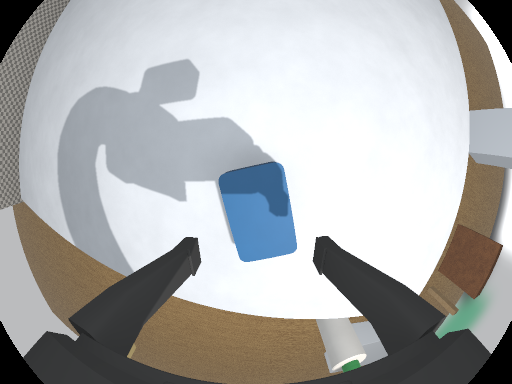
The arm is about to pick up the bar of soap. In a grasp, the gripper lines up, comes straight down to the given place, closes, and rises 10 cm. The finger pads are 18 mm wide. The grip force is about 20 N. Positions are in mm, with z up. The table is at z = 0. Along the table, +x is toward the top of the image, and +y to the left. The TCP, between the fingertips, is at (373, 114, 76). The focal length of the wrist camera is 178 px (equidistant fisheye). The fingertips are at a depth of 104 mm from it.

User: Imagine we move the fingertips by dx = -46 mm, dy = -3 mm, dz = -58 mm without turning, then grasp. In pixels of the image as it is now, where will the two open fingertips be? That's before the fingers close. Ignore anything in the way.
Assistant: (224, 260) and (294, 260)

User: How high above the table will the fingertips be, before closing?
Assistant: 18 mm

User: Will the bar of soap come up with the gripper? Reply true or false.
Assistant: false

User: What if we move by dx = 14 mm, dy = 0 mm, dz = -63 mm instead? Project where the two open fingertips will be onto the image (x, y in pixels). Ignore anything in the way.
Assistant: (218, 203) and (295, 202)

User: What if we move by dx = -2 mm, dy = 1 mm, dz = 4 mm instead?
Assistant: (197, 255) and (314, 255)

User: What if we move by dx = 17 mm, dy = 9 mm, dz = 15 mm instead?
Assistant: (172, 235) and (308, 236)

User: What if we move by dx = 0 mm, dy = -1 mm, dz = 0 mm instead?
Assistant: (201, 250) and (315, 249)

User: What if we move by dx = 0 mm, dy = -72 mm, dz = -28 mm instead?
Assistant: (303, 232) and (377, 226)

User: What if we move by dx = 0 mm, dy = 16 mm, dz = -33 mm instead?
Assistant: (193, 229) and (282, 229)

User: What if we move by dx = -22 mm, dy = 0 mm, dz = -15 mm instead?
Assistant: (209, 265) and (304, 265)

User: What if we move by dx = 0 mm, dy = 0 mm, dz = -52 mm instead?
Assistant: (216, 221) and (296, 221)
